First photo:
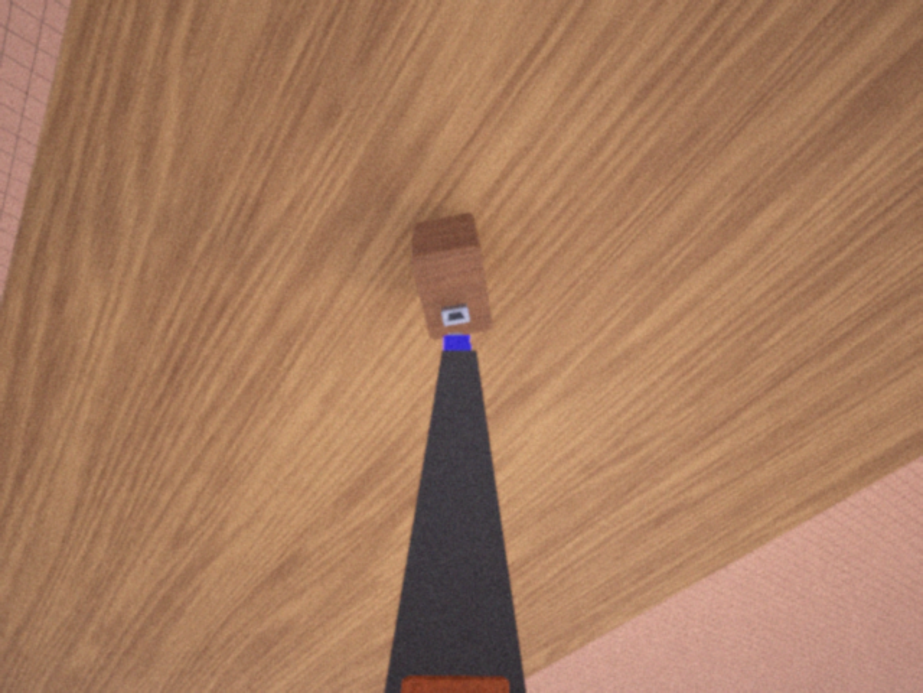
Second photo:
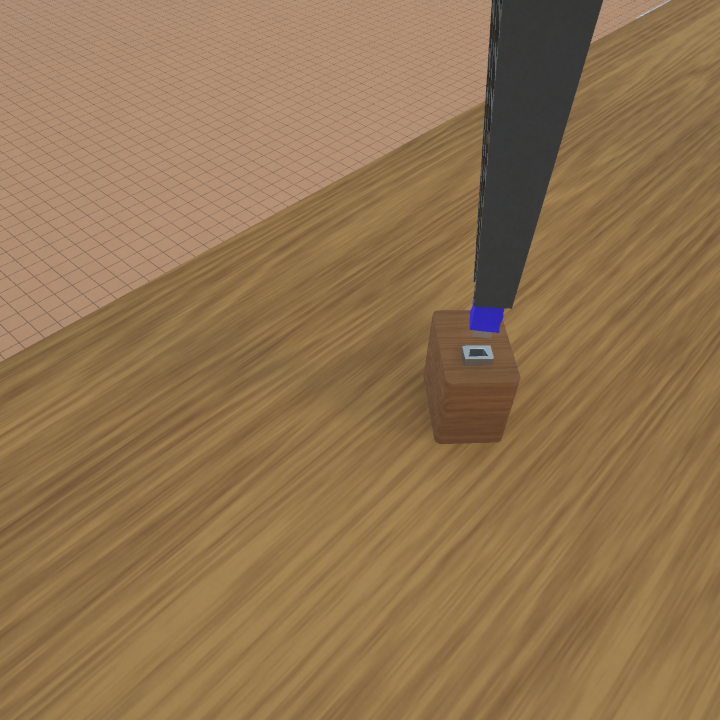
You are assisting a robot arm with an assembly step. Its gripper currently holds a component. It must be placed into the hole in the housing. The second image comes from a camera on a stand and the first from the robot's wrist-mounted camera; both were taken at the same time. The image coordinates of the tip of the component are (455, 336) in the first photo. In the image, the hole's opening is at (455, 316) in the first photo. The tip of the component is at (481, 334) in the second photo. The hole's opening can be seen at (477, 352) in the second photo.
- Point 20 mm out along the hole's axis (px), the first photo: (458, 345)
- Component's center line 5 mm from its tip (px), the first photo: (456, 343)
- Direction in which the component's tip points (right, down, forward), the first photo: [-0.06, -0.59, 0.80]
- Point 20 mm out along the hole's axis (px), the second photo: (487, 310)
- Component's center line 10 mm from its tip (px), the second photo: (486, 312)
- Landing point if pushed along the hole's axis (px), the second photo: (476, 355)
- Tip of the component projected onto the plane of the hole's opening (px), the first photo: (454, 320)
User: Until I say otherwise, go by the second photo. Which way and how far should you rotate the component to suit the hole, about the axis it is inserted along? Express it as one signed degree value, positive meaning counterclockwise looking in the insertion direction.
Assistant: +10°
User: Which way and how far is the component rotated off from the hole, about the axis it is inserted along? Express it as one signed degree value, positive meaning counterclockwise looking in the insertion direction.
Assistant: -10°
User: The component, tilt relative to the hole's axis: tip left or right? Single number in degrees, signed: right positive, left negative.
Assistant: 0
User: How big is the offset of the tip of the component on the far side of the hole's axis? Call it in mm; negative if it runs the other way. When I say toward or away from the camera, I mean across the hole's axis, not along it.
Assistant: -2.0
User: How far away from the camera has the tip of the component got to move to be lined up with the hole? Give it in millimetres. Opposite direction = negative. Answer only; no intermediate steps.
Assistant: +2.0
